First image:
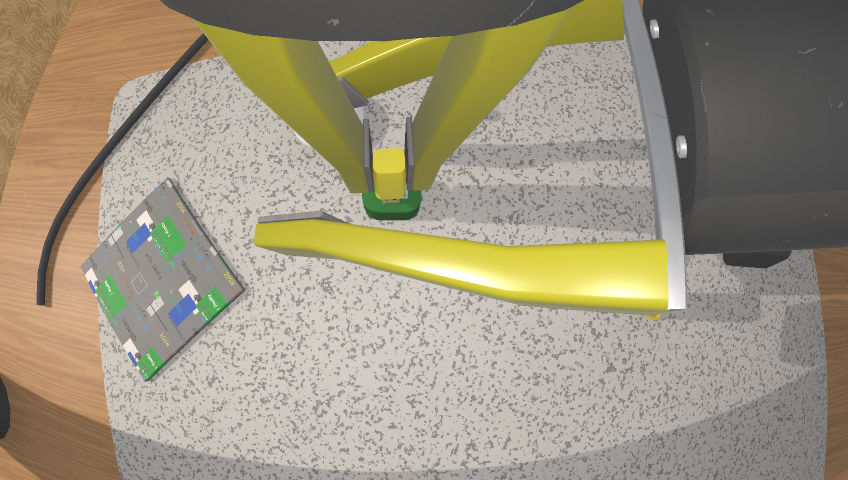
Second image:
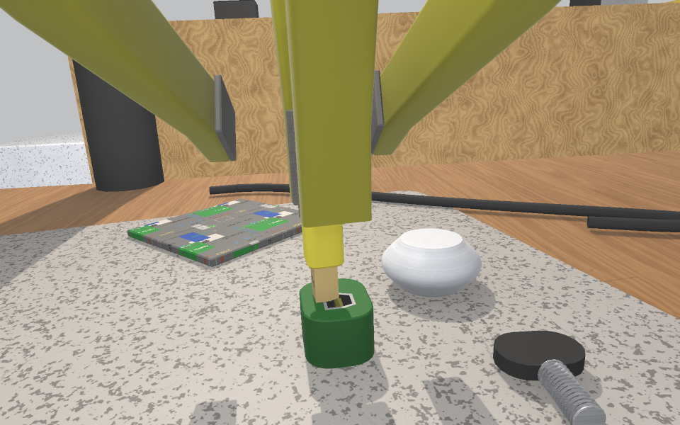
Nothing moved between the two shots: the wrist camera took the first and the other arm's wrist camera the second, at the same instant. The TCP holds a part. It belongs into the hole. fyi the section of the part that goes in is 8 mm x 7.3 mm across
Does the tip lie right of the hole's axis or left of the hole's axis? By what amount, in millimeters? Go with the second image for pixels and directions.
Left, 4 mm
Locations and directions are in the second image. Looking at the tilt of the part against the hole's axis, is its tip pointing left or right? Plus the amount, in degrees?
0°
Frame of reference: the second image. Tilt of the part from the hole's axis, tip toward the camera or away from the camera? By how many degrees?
0°
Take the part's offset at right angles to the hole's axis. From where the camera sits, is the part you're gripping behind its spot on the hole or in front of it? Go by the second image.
Behind
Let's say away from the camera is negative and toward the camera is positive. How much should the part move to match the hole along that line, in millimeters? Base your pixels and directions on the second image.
+3 mm
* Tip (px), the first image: (390, 195)
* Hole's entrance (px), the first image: (396, 188)
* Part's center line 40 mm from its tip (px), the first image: (389, 164)
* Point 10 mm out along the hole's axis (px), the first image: (397, 181)
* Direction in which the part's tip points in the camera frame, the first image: [-0.06, 0.20, 0.98]
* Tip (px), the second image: (325, 296)
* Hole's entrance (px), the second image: (338, 300)
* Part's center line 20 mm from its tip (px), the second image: (322, 235)
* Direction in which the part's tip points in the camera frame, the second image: [0.04, 0.96, 0.28]
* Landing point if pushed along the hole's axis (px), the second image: (325, 297)
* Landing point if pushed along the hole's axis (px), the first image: (390, 196)
